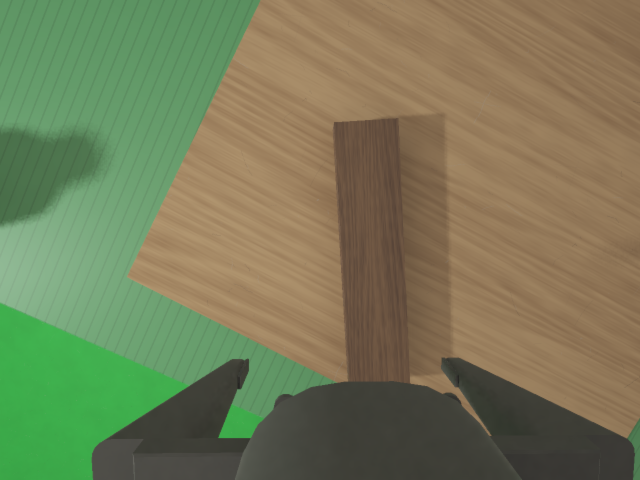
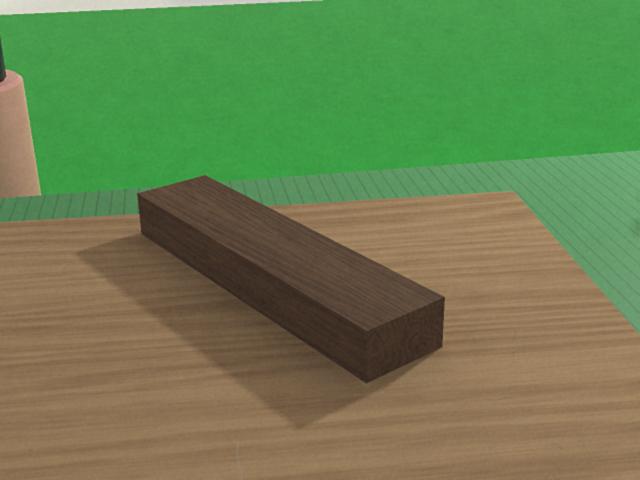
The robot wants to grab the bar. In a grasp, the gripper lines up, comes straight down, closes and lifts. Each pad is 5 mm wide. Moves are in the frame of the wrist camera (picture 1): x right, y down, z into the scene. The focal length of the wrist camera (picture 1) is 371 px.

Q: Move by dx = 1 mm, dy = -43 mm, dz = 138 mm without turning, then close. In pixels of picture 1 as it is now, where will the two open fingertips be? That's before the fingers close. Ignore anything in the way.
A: (285, 246) and (383, 245)

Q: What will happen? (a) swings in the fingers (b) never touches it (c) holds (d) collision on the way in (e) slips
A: d

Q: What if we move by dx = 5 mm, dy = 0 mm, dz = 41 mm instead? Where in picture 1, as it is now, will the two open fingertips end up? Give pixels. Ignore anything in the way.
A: (274, 336) and (424, 335)

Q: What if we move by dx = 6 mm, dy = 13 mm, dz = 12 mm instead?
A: (267, 386) and (445, 385)
